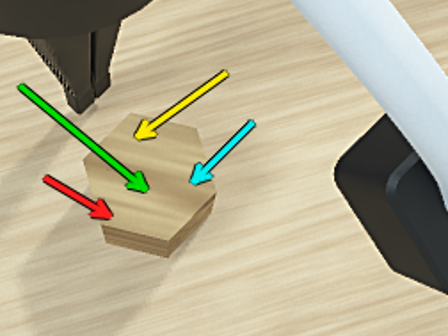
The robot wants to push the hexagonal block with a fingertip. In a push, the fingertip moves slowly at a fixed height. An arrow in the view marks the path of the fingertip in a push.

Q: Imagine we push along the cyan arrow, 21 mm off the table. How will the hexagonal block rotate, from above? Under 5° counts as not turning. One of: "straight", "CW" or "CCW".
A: CW
